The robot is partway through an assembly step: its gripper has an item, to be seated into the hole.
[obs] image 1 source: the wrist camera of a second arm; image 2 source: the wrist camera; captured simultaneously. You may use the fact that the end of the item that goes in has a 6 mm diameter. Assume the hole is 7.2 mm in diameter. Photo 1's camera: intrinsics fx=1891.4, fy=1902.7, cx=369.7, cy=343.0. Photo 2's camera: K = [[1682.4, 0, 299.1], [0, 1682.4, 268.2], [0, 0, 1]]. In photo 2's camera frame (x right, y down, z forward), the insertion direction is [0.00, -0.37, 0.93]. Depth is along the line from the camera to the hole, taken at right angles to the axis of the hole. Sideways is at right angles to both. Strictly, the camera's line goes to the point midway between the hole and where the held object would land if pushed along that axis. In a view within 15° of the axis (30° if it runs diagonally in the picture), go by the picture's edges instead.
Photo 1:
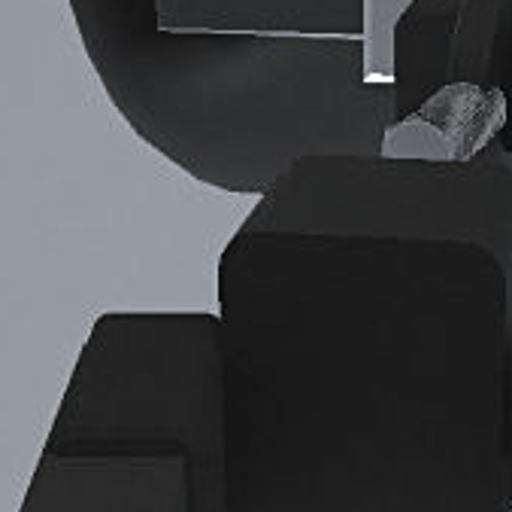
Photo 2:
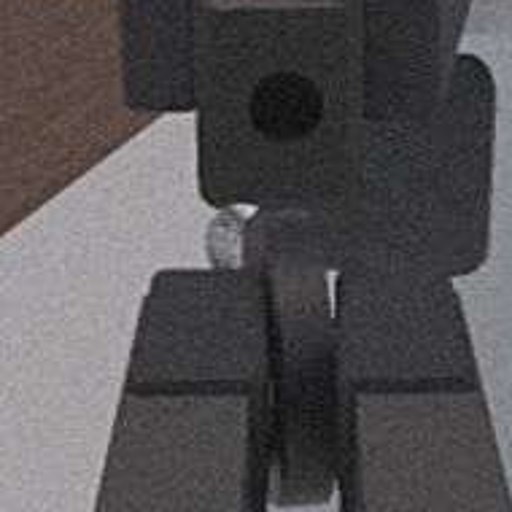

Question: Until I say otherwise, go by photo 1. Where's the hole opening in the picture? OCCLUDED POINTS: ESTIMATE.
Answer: (414, 312)

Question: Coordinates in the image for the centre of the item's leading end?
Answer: (416, 157)

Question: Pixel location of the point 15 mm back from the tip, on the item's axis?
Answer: (468, 112)

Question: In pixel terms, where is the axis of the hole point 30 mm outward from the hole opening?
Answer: (466, 183)

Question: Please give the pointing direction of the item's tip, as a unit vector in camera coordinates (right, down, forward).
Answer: [-0.32, 0.34, -0.88]

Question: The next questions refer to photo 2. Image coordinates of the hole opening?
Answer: (285, 107)

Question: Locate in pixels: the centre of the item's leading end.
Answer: (239, 237)

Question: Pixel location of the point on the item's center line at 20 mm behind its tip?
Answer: (277, 336)

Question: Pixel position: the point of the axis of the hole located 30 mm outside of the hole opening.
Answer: (284, 216)

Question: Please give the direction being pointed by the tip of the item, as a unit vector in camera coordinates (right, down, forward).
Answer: [-0.17, -0.36, 0.92]

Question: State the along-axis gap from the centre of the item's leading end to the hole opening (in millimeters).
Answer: 27.1 mm

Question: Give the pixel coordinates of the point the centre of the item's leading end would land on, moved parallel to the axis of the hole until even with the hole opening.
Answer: (248, 136)

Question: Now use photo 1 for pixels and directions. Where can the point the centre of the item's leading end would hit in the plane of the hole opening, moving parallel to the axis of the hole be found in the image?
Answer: (359, 269)

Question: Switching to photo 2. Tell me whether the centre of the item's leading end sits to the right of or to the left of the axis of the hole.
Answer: left

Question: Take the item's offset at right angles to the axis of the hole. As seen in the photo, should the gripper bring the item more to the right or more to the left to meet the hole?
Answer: It should bring it more to the right.

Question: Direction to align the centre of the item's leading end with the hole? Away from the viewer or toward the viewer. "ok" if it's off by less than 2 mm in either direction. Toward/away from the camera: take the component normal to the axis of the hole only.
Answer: toward

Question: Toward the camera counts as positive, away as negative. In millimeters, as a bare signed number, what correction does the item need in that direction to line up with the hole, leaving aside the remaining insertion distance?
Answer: 3.0

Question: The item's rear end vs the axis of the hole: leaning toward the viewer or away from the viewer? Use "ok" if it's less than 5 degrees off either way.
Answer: ok

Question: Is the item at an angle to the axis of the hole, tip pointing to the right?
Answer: no

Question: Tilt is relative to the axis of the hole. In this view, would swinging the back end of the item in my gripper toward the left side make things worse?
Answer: No
